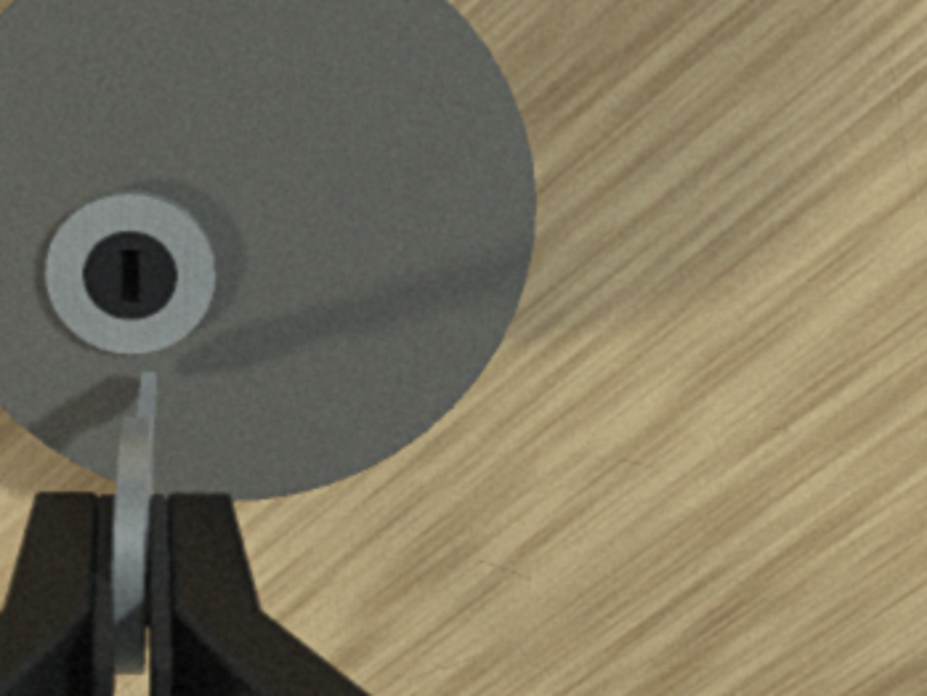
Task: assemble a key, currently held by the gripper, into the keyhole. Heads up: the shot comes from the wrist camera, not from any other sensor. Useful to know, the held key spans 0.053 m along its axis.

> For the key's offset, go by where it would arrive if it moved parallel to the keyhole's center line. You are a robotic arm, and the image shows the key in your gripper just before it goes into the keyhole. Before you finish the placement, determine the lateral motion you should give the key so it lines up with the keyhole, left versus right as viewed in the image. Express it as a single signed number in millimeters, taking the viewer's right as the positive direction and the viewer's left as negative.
-4.4 mm

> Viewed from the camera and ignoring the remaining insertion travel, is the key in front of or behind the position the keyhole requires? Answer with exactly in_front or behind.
behind

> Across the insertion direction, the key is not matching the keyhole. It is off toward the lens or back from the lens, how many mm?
Back from the lens, 15.3 mm.

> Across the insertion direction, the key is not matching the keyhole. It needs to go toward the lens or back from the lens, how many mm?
Toward the lens, 15.3 mm.
